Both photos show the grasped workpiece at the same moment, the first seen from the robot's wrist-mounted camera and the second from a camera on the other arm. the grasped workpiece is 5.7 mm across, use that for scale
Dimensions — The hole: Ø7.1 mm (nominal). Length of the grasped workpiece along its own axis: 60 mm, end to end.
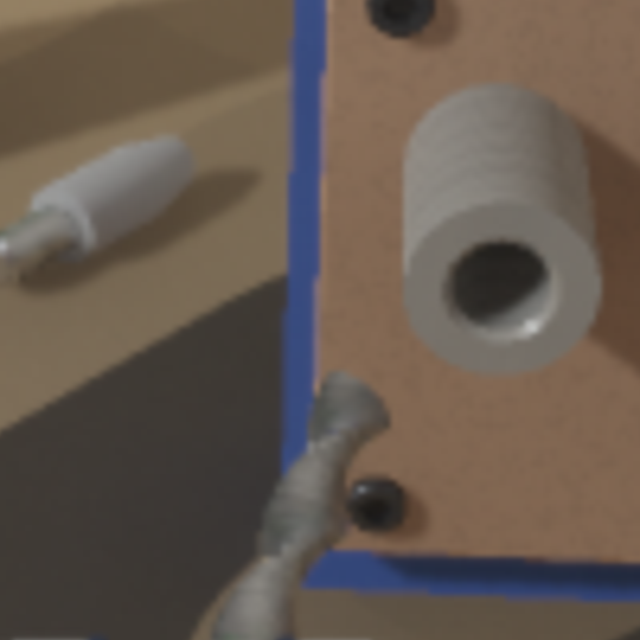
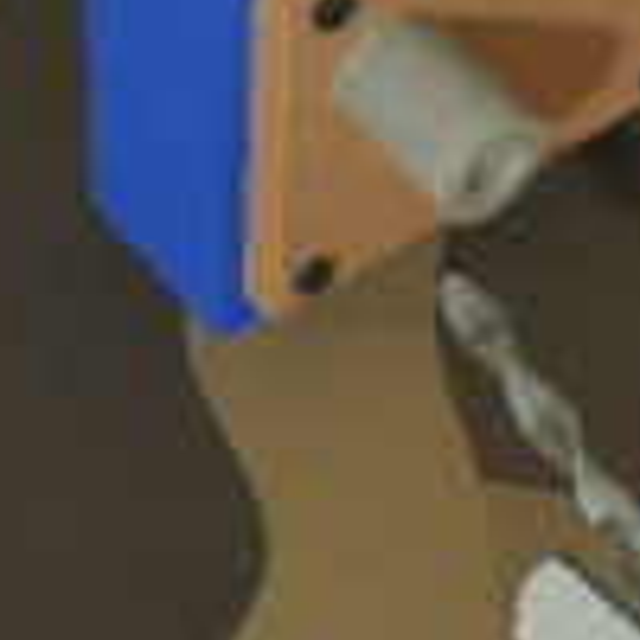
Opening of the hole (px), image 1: (501, 290)
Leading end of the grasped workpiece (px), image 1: (358, 398)
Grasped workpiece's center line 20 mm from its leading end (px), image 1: (295, 550)
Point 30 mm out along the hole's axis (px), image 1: (514, 527)
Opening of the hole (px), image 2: (496, 173)
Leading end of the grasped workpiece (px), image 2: (455, 284)
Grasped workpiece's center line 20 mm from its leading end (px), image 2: (549, 421)
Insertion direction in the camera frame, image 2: [-0.58, -0.66, 0.47]
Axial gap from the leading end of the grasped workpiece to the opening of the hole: 5.8 mm
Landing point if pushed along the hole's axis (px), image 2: (420, 250)
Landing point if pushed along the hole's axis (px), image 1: (360, 356)
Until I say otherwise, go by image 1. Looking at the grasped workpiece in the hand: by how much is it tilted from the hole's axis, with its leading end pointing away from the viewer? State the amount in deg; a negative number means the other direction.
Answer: 1
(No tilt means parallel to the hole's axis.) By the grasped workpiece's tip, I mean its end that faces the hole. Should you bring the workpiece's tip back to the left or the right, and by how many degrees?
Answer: The left, 11°
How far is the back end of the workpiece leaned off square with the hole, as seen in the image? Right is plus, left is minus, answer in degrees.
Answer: -11°
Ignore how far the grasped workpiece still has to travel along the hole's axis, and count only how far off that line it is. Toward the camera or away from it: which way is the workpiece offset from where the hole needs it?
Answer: Away
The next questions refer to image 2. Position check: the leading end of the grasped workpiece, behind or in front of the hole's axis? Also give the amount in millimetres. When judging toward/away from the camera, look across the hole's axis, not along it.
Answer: 0.0 mm
